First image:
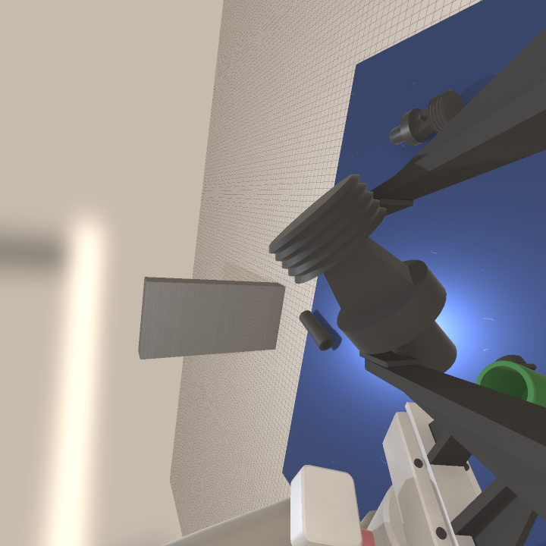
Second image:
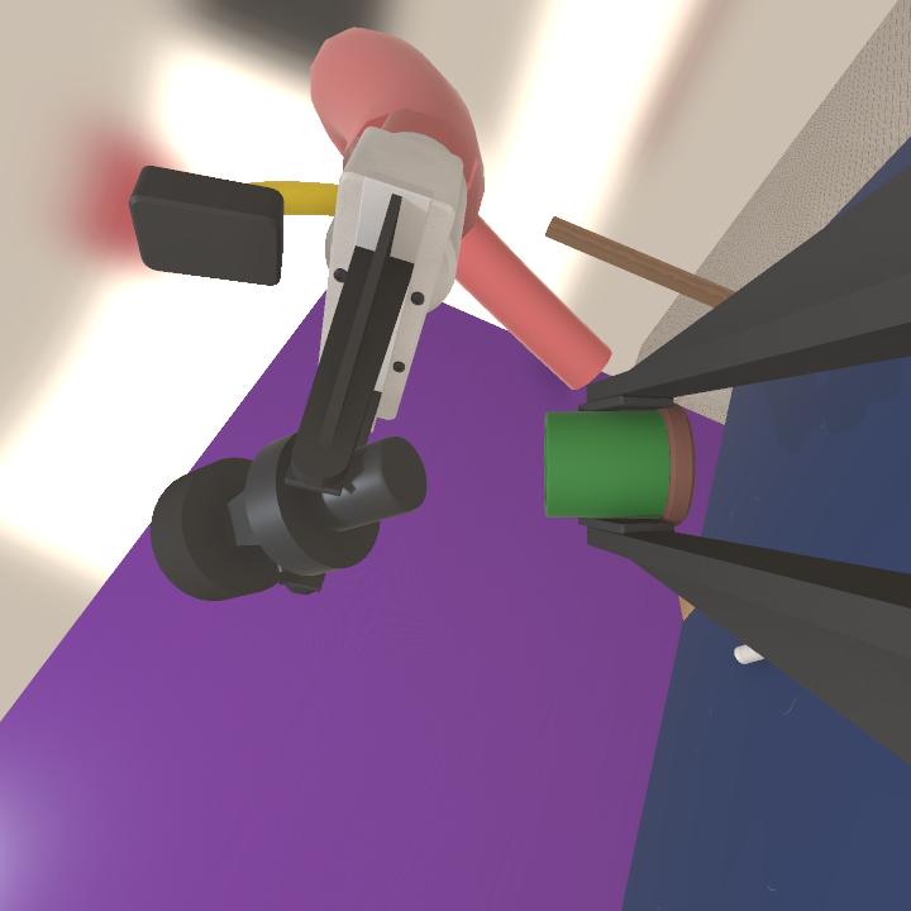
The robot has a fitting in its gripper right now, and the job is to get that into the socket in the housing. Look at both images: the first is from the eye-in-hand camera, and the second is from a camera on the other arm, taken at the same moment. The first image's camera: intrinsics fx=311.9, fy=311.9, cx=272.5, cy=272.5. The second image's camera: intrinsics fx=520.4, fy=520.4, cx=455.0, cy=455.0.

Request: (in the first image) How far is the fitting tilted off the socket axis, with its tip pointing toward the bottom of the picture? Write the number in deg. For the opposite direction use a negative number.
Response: 25.8

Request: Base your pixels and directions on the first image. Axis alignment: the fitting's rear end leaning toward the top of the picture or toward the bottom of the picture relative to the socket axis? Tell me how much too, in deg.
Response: Up, 25.8°

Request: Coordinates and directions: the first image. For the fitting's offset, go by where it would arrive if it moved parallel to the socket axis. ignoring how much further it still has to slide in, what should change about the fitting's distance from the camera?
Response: make it closer

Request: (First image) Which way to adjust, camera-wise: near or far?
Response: Near.

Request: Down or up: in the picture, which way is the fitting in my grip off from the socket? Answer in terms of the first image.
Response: up

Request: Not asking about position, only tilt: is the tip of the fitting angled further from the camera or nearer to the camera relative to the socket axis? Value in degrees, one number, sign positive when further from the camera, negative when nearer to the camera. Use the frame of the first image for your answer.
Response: -0.8
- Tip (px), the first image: [433, 359]
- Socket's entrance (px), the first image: [502, 390]
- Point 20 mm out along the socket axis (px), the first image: [462, 374]
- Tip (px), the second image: [405, 472]
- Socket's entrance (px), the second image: [545, 464]
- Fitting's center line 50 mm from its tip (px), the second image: [263, 518]
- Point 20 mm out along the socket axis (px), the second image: [458, 464]
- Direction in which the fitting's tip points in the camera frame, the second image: [0.84, -0.27, -0.46]
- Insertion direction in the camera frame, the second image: [0.99, 0.00, -0.14]
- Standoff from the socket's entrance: 0.033 m
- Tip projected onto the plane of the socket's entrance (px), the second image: [545, 473]
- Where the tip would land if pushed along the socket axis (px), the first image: [499, 385]

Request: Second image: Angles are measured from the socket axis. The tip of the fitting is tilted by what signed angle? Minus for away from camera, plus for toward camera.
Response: +21.0°

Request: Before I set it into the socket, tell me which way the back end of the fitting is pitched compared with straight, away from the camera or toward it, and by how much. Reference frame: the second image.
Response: Away from the camera by 21.0°

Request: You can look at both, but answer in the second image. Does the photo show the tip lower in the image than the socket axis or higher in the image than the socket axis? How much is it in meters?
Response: Lower, 0.002 m

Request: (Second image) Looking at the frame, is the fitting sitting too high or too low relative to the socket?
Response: Too low
